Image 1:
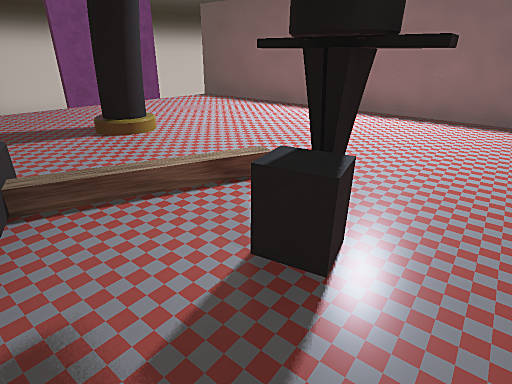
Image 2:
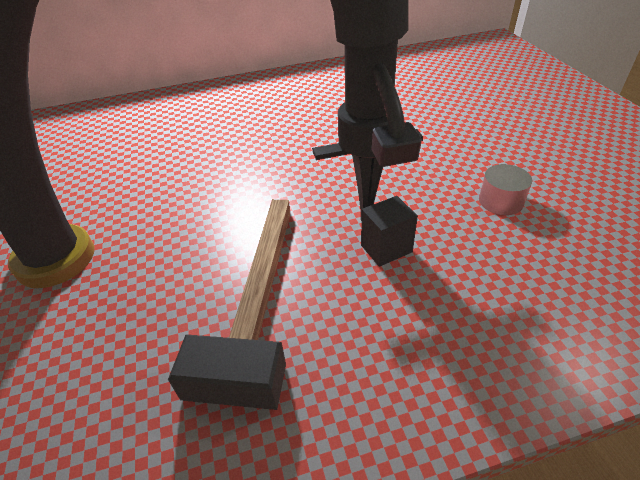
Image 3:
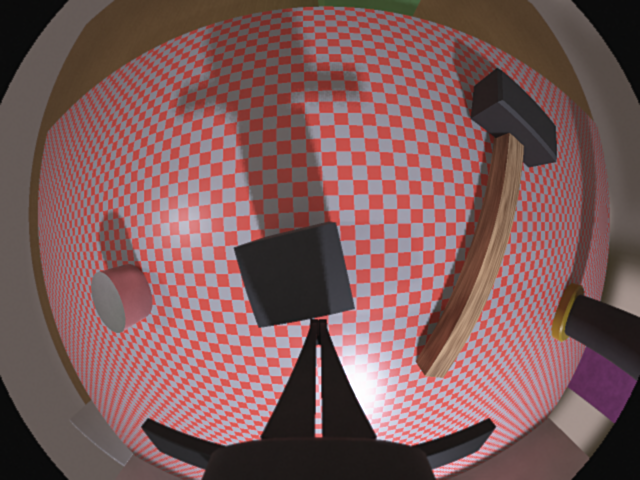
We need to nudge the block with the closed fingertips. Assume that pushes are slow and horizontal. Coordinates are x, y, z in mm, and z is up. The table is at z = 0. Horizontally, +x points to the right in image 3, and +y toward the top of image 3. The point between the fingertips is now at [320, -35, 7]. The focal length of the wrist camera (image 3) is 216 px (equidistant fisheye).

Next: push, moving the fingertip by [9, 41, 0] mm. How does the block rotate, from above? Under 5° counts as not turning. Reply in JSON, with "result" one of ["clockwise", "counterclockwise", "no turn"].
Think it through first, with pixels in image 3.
The push goes from [318, 323] to [332, 268].
In image 3, it goes mostly up.
The center of mass is at [299, 265]. Projected to the push's height, it's at [302, 259].
The push's line passes right of the center of mass.
Pushing up, right of the center of mass, turns it counterclockwise.
Answer: {"result": "counterclockwise"}
